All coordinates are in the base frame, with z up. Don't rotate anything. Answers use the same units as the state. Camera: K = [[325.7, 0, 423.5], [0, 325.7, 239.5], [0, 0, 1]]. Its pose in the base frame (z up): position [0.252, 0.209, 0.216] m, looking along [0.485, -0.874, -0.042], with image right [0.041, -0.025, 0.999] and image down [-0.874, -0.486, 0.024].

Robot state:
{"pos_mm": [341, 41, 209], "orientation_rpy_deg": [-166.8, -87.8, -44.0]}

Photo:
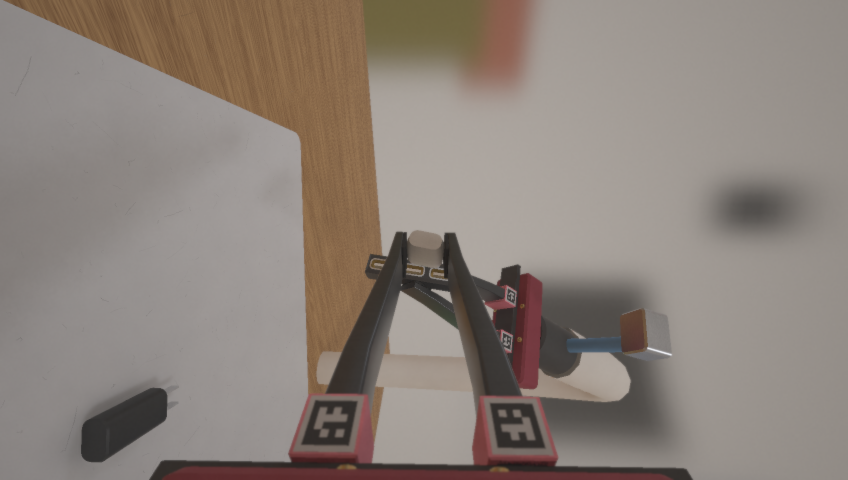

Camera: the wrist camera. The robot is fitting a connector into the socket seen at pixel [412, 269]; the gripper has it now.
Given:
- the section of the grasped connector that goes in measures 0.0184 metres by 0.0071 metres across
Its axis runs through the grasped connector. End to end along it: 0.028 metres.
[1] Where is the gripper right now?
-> [341, 41, 209]
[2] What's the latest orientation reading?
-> [-166.8, -87.8, -44.0]
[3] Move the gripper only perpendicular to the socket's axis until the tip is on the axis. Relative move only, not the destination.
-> [22, 0, -15]
